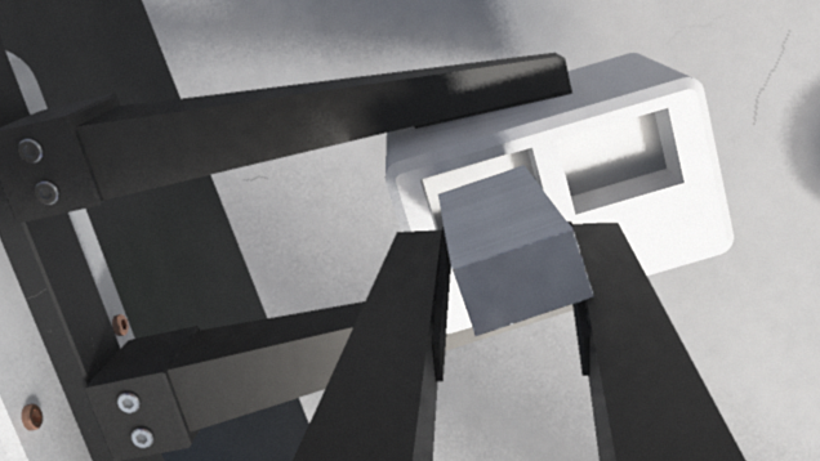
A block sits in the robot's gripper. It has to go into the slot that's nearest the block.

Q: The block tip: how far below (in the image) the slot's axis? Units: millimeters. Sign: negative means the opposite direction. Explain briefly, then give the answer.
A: Tip at (488, 204), slot at (487, 201)
Gap along the axis ≈ 6.9 mm
Pushed straight in, it lands at (485, 194)
Its miss has a component of 7.2 px toward the top of the picture
Scale that way ≈ 5.71 px/mm
Offset = 7.2 / 5.71 = 1.3 mm
So: -1.3

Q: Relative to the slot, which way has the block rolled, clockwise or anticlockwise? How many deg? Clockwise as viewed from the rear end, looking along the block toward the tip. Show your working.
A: Across its tip, its midline runs from (446, 218) to (531, 189)
Matched to the slot, that would run from (445, 216) to (532, 191)
So it's rolled about 2° anticlockwise
So: anticlockwise, 2 deg

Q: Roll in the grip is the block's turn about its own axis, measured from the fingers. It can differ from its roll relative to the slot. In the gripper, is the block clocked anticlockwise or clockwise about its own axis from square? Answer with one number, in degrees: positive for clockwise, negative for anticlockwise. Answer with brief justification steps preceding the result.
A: Across its tip, its midline runs from (446, 218) to (531, 189)
Square in the fingers, that would run from (443, 207) to (533, 201)
So it's rolled about 15° anticlockwise
So: -15

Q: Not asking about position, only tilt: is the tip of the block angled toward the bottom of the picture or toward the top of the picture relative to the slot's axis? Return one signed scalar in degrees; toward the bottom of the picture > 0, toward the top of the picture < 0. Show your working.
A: Tip at (488, 204)
30 mm back along its center line: (507, 246)
If it were straight, that would be at (509, 258)
The difference has a component of 12.0 px toward the top of the picture
At about 7.08 px/mm, that's 12.0 / 7.08 = 1.7 mm
Its rear end leans asin(1.7 / 30) = 3° that way, so its tip points toward the bottom of the picture
So: 3

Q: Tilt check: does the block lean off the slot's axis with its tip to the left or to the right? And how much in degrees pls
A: 0 deg
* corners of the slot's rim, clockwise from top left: (420, 180), (532, 147), (552, 221), (442, 254)
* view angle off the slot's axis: 15 deg
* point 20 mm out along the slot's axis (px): (498, 233)
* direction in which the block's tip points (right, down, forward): [-0.08, -0.26, 0.96]
